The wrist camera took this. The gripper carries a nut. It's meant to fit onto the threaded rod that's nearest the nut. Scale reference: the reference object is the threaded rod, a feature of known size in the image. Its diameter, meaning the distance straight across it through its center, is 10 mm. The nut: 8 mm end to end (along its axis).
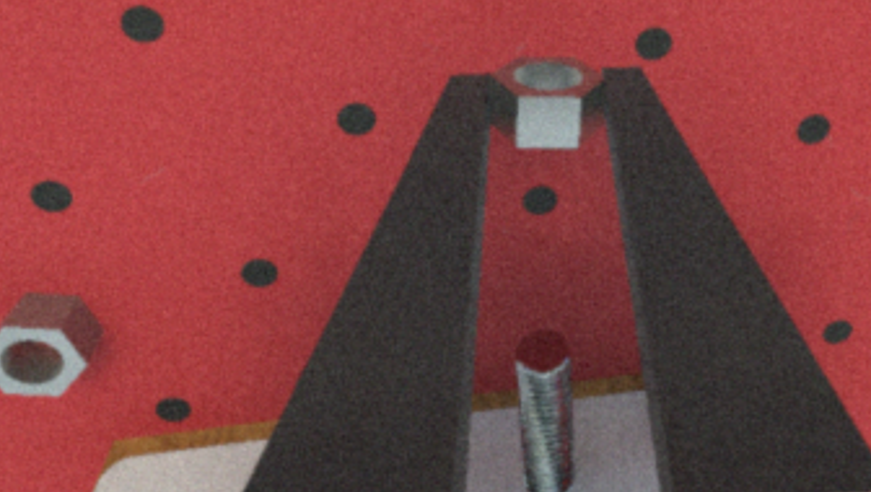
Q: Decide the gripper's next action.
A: Swing the nut's back end 4.4° left and 7.7° toward the camera, pivoting on its leading end. Move the nut 2.3 mm left and 2.9 mm toward the camera. Then guide it straight on.
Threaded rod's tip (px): [543, 350]
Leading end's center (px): [546, 125]
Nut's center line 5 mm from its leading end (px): [547, 96]
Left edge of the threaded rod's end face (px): [515, 352]
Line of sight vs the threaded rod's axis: 42.0°
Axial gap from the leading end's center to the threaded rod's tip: 45.1 mm
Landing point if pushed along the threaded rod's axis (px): [555, 336]
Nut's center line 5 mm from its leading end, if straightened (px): [545, 98]
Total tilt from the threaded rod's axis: 8.9°
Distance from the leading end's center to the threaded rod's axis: 3.6 mm
